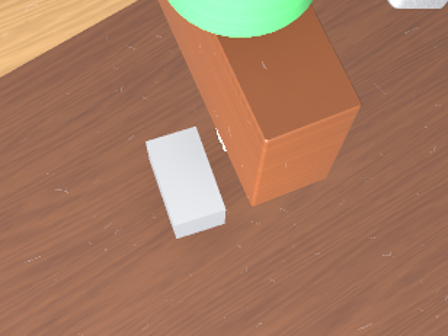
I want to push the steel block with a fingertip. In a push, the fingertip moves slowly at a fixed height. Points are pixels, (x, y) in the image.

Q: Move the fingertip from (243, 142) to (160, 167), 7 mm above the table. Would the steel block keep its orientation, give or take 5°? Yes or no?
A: No
